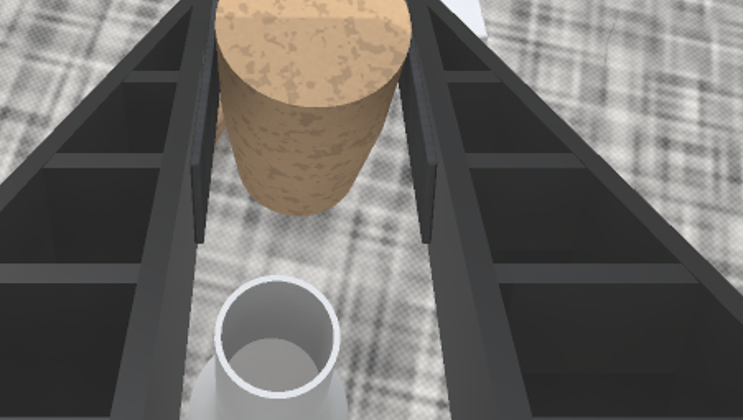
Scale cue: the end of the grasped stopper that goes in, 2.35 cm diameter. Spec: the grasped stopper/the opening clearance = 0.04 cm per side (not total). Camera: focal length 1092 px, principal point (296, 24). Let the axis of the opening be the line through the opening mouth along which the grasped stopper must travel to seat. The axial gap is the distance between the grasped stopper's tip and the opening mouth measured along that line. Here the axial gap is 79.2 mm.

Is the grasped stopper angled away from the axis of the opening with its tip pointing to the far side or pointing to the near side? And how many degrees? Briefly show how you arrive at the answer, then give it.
Tip at (297, 160)
30 mm back along its center line: (309, 55)
If it were straight, that would be at (309, 54)
The difference has a component of 0.7 px to the near side
At about 6.29 px/mm, that's 0.7 / 6.29 = 0.1 mm
Its tail end leans asin(0.1 / 30) = 0° that way
So: 0 degrees

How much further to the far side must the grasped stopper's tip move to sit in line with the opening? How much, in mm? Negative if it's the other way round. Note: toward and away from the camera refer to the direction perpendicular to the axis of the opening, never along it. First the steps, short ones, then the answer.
Tip at (297, 160), opening at (277, 334)
Gap along the axis ≈ 79.2 mm
Pushed straight in, it lands at (277, 334)
Its miss has a component of 0.8 px to the far side
Scale that way ≈ 4.58 px/mm
Offset = 0.8 / 4.58 = 0.2 mm
So: -0.2
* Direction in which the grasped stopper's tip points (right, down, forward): [-0.05, 0.57, 0.82]
